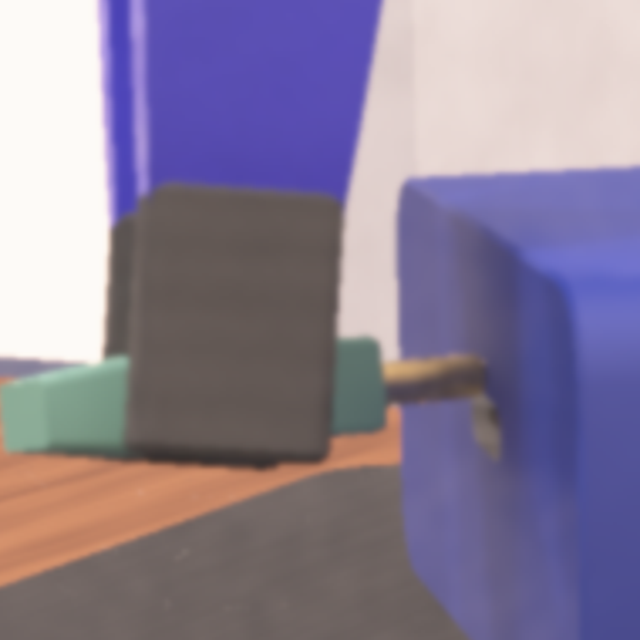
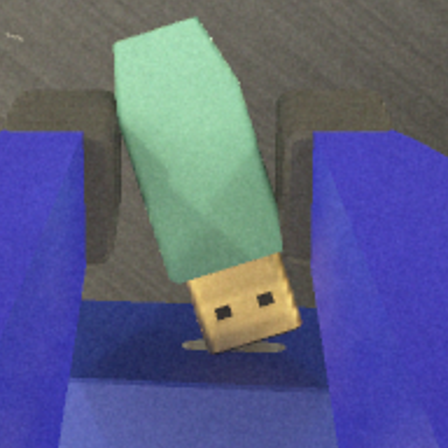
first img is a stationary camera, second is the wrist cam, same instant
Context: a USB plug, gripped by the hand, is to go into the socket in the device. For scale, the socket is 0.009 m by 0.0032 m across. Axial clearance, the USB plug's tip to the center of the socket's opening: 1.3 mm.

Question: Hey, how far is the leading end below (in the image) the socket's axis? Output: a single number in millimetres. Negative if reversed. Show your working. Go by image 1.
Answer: Leading end at (456, 378), socket at (486, 424)
Gap along the axis ≈ 1.3 mm
Pushed straight in, it lands at (477, 377)
Its miss has a component of 48.0 px toward the top of the picture
Scale that way ≈ 17.28 px/mm
Offset = 48.0 / 17.28 = 2.8 mm
Answer: -2.8

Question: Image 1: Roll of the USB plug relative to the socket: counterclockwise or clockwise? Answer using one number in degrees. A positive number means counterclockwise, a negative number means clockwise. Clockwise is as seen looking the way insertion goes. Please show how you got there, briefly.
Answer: Across its leading end, its midline runs from (454, 356) to (458, 399)
Matched to the socket, that would run from (456, 357) to (456, 399)
So it's rolled about 11° counterclockwise
Answer: 11

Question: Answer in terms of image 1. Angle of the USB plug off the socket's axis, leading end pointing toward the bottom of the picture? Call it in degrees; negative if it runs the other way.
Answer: -2

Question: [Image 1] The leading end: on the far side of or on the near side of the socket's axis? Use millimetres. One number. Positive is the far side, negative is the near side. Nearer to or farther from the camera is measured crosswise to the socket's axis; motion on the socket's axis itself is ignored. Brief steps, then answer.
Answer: Image 1: leading end at (456, 378), socket at (486, 424)
Image 2: leading end at (256, 339), socket at (233, 346)
Let g be the gap along the axis, d the offset away from image 1's camera, and s the offset downward in image 1
s ≈ -2.8 mm
In image 1 it looks 1.6 mm out along the axis: 0.98 g + 0.18 d = 1.6
In image 2 it looks 1.9 mm across the axis (right is positive): 1.0 d = 1.9
Solving: g = 1.3 mm, d = 1.9 mm
Answer: 1.9

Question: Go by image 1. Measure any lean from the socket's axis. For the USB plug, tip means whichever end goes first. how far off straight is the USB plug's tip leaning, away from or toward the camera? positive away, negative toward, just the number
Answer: +17°

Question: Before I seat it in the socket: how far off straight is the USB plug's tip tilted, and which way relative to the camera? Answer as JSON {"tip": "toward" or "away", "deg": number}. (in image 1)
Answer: {"tip": "away", "deg": 17}
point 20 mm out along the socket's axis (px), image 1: (144, 444)
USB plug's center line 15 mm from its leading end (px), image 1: (222, 398)
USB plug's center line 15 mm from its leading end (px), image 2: (201, 170)
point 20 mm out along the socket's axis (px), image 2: (231, 114)
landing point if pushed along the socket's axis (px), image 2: (256, 354)
